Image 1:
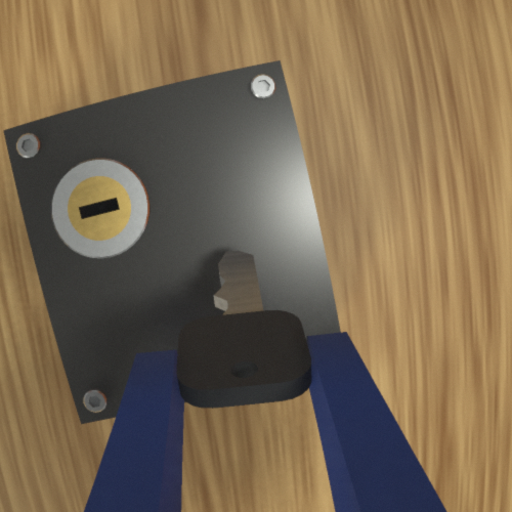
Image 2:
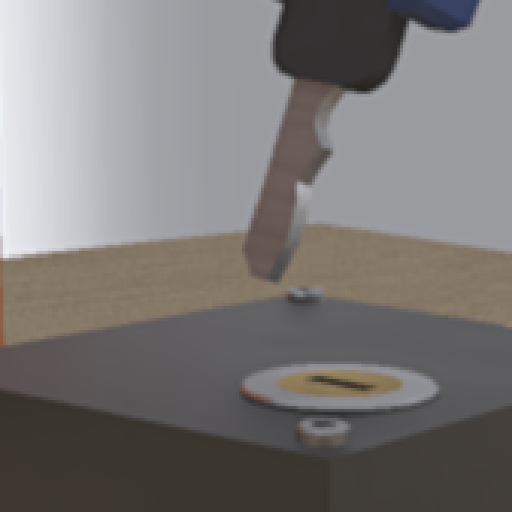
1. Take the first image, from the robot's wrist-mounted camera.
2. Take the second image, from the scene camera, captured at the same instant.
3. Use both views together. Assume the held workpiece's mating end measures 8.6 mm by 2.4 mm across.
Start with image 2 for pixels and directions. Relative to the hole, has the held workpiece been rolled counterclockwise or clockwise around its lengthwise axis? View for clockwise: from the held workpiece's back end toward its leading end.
clockwise
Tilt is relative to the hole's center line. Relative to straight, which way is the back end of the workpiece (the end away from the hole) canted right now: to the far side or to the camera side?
Far side
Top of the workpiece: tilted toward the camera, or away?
Away
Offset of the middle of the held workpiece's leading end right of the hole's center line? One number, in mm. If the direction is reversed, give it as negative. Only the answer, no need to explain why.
-9.2
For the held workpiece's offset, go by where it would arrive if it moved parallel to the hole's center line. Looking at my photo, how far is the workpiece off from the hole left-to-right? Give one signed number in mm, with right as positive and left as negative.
-9.2 mm
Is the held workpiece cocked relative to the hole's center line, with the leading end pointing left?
yes
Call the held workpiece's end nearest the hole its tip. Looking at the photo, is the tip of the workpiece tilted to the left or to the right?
To the left.
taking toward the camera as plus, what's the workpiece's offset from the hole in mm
-29.8 mm
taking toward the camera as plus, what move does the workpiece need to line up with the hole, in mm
+29.8 mm
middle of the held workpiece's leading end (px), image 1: (232, 256)
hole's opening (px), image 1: (99, 208)
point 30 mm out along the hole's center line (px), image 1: (68, 209)
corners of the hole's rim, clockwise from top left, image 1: (78, 207), (116, 197), (119, 209), (81, 219)
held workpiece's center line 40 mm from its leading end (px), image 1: (244, 368)
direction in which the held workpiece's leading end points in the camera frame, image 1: [0.01, -0.48, 0.88]
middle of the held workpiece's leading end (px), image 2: (264, 279)
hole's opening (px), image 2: (340, 383)
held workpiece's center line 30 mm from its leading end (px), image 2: (331, 59)
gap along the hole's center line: 7.0 mm
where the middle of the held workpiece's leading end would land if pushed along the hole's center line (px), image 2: (264, 332)
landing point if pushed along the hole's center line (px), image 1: (230, 253)
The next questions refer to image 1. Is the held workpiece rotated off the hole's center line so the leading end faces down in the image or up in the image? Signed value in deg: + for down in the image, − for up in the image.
-20
